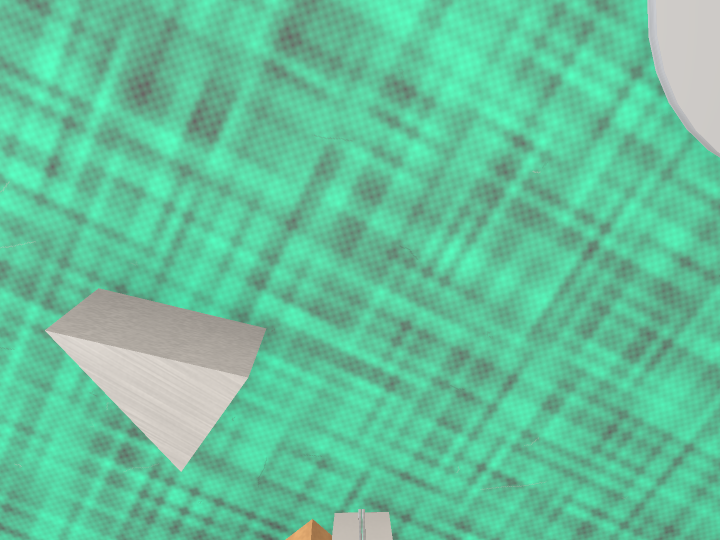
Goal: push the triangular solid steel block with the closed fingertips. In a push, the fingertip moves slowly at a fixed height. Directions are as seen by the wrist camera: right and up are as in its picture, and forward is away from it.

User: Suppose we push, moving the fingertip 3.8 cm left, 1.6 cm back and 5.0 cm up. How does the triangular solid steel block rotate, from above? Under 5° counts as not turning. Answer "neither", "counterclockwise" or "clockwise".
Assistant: counterclockwise
